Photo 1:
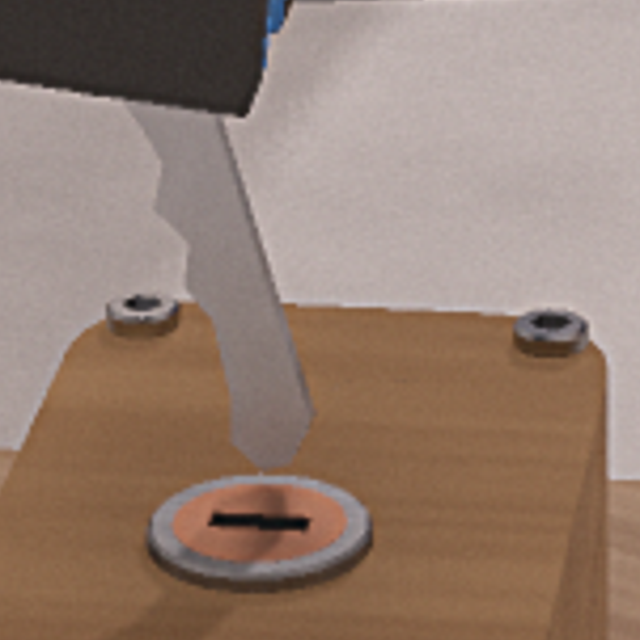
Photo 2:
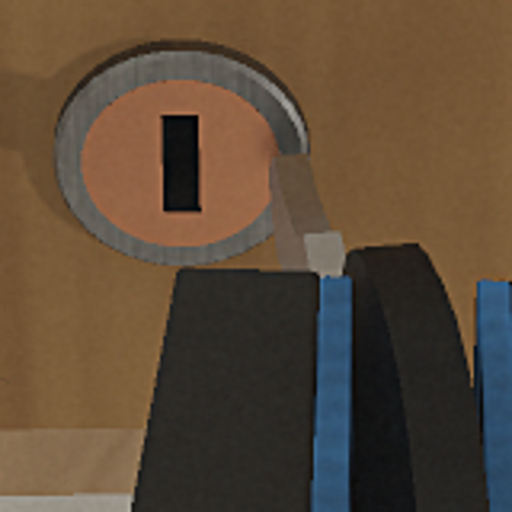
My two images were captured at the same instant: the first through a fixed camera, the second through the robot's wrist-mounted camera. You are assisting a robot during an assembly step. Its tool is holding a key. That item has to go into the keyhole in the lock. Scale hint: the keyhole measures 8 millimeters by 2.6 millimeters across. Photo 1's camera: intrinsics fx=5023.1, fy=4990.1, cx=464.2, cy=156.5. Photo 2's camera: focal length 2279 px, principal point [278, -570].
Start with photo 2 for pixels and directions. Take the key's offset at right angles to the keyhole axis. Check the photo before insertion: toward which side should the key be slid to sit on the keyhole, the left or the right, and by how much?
The left, 7.3 mm
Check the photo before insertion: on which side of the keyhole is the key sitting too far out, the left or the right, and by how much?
The right, 7.3 mm
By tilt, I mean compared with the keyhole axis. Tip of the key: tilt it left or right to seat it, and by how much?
Right by 7°
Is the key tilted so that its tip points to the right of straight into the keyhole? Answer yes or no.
no
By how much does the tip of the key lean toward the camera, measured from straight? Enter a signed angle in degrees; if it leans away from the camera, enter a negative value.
-18°
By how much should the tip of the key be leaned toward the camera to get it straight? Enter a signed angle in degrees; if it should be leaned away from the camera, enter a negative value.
18°
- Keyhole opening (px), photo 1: [259, 522]
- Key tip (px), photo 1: [278, 463]
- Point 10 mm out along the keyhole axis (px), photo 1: [256, 408]
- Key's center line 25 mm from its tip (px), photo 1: [186, 172]
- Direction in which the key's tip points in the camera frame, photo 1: [0.28, 0.94, 0.21]
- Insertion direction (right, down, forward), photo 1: [0.01, 0.92, 0.39]
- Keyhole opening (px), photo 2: [181, 164]
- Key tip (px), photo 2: [286, 183]
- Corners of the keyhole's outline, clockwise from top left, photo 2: [160, 115], [198, 114], [200, 212], [164, 212]
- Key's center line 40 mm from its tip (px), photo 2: [395, 459]
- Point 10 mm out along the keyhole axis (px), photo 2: [175, 261]
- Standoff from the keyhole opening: 0.0017 m
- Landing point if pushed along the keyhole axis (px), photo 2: [285, 167]
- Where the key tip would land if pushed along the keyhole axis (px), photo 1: [279, 482]
